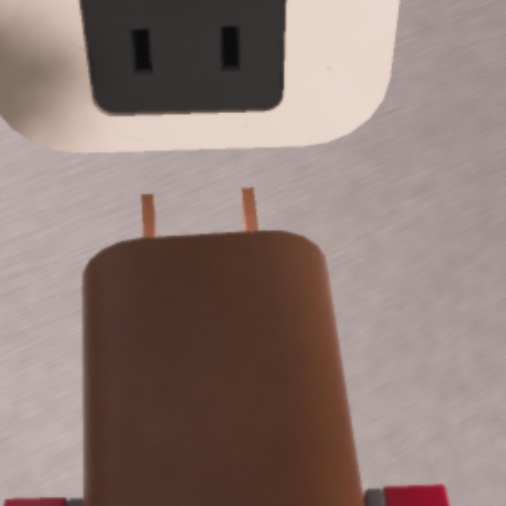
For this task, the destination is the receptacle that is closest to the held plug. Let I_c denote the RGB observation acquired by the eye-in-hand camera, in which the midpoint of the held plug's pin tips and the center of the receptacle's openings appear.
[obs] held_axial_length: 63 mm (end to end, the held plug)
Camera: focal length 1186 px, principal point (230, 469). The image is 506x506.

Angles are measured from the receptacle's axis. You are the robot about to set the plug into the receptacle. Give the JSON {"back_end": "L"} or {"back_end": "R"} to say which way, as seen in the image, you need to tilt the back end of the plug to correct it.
{"back_end": "L"}

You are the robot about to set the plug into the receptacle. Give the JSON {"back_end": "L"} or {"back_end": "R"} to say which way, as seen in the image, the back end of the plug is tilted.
{"back_end": "R"}

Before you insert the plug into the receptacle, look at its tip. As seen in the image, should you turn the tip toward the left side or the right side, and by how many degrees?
The right side, 2.4 degrees

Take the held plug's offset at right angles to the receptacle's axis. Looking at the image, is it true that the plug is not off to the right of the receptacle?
No
